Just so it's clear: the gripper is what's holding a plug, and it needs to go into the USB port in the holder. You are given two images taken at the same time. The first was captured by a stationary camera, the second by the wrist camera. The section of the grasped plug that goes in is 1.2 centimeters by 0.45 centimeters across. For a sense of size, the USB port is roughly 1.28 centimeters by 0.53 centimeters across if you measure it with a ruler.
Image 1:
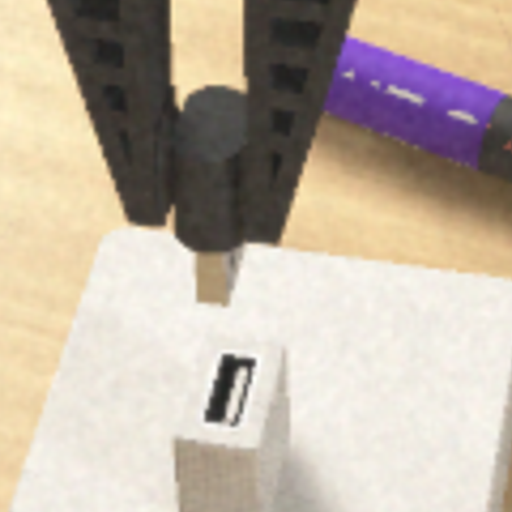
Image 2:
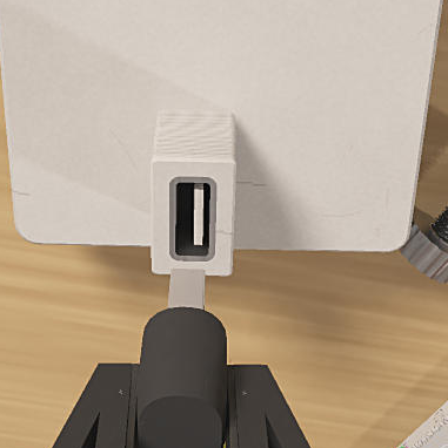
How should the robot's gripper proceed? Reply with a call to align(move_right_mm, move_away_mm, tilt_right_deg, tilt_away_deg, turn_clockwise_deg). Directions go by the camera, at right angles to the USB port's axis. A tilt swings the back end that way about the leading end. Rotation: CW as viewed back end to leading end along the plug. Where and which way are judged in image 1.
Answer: align(0.1, 0.0, 0, 0, 0)
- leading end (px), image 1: (222, 273)
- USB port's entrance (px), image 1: (230, 389)
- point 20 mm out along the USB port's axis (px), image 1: (224, 296)
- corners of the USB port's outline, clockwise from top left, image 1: (222, 353), (257, 358), (238, 427), (202, 421)
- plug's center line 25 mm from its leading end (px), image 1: (213, 145)
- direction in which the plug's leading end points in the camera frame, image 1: [0.05, 0.75, 0.66]
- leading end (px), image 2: (187, 306)
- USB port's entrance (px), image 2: (192, 219)
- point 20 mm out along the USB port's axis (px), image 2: (189, 287)
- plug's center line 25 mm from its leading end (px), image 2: (181, 424)
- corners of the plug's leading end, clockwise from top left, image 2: (170, 267), (205, 268), (203, 343), (170, 342)
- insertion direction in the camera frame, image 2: [0.01, -0.54, 0.84]
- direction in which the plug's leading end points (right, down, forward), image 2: [0.02, -0.54, 0.84]
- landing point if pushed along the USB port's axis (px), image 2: (192, 219)
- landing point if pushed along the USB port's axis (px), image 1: (229, 389)

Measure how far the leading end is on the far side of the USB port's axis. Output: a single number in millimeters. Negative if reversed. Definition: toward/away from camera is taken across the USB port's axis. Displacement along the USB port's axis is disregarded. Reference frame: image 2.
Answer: 0.0

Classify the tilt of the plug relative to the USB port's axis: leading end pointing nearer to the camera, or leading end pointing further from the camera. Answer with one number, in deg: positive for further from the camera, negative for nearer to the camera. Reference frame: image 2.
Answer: 0
